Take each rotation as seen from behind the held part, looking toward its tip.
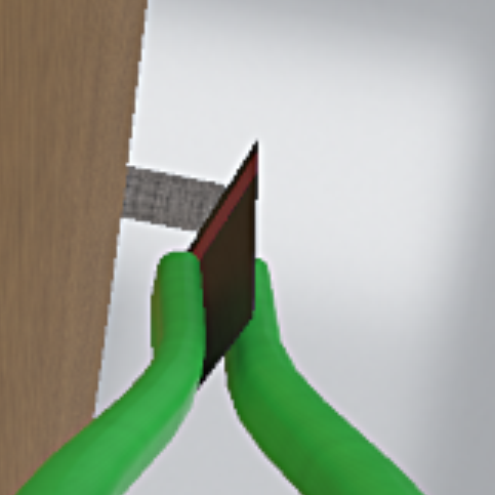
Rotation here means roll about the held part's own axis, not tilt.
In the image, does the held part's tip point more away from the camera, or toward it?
Away
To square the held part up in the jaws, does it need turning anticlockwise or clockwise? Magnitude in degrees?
Anticlockwise, 17°
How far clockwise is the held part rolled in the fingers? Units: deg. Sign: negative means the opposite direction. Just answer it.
17
